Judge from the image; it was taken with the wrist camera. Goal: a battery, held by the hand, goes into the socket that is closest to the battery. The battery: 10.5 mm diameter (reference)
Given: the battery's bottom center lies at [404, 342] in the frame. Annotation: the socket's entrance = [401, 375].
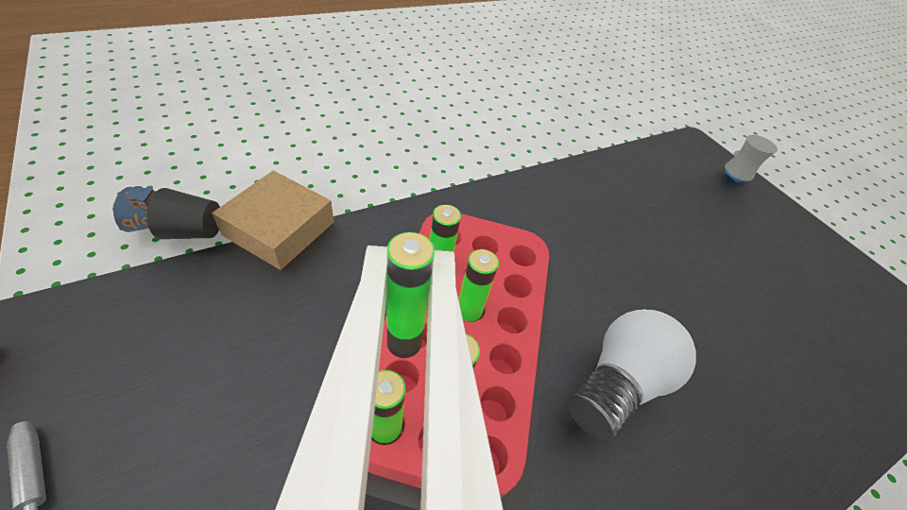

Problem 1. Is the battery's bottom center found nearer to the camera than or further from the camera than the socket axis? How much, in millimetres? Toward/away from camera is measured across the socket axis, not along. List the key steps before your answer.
Bottom at [404, 342], socket at [401, 375]
Gap along the axis ≈ 25.4 mm
Pushed straight in, it lands at [401, 377]
Its miss has a component of 1.4 px nearer to the camera
Scale that way ≈ 2.75 px/mm
Offset = 1.4 / 2.75 = 0.5 mm
So: 0.5 mm nearer

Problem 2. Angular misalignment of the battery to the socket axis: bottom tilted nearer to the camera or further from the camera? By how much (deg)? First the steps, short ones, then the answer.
If it were straight, the battery would be seen about 27° from end-on
It's seen about 27° from end-on
Its top leans 27 - 27 = 0°
So: 0°

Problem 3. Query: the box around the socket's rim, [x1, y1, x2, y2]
[384, 359, 419, 392]

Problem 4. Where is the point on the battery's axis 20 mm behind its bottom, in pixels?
[406, 307]

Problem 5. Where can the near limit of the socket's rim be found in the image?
[400, 392]

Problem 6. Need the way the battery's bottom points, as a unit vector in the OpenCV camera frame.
[-0.12, 0.62, 0.77]

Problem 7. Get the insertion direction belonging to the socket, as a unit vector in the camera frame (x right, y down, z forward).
[-0.12, 0.62, 0.77]
